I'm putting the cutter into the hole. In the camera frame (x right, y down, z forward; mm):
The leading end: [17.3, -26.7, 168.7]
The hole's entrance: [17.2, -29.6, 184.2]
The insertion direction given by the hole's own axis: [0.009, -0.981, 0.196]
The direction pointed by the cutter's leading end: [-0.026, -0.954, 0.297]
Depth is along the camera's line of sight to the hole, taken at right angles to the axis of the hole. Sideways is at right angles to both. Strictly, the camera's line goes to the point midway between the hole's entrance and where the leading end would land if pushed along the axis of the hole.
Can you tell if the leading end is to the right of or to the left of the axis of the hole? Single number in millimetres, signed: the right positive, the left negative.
2

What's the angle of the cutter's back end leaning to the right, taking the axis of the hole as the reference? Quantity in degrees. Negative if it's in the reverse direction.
3

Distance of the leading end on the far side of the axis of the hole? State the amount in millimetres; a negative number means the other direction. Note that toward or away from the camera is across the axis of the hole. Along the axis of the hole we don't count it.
-15

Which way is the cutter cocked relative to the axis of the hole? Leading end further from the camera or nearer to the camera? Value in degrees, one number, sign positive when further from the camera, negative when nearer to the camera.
6
